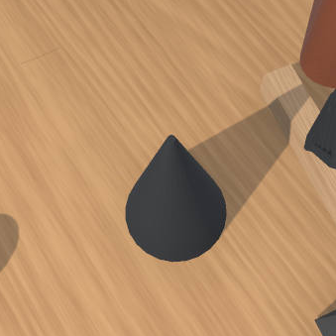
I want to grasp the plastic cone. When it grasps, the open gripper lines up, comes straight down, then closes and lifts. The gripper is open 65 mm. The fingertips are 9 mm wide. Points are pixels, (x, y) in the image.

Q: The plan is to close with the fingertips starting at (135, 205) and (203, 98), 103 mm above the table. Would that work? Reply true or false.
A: true
